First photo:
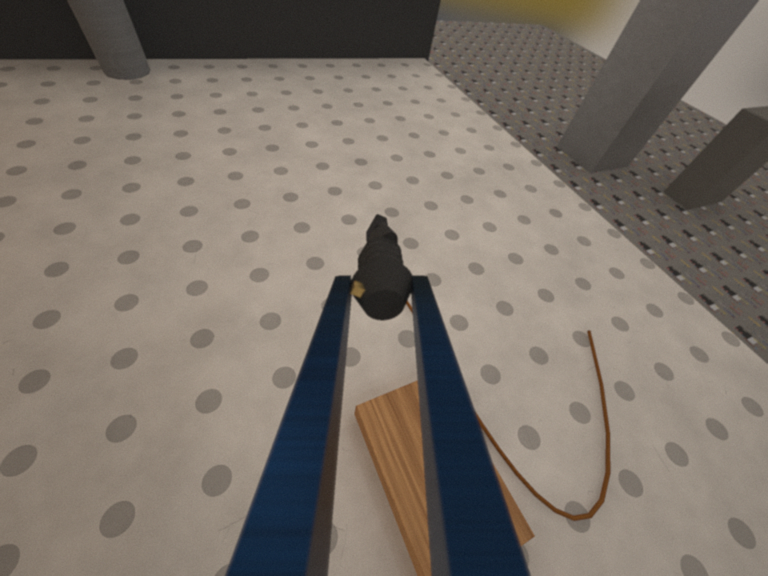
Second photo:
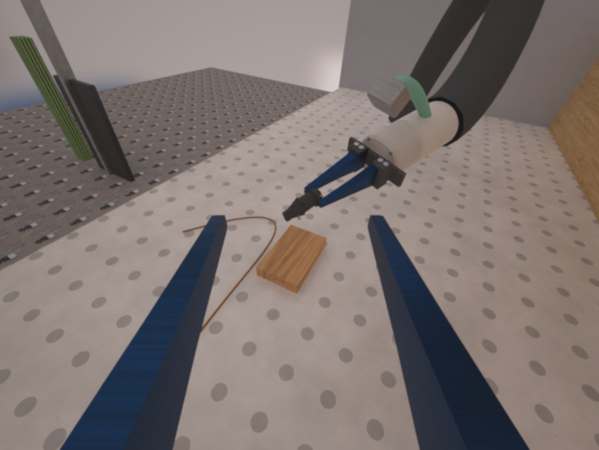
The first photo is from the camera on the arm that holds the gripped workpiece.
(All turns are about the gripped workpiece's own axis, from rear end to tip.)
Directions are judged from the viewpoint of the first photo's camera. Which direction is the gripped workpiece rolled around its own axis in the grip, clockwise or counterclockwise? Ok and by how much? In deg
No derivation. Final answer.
28 degrees clockwise
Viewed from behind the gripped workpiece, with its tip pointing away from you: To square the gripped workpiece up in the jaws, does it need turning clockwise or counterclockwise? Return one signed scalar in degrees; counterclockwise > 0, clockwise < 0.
28
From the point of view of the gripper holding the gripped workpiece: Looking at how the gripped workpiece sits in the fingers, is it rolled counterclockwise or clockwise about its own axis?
Clockwise
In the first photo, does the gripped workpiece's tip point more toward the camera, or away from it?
Away
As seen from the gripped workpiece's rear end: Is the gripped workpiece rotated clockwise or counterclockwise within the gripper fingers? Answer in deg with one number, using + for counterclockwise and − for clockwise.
-28
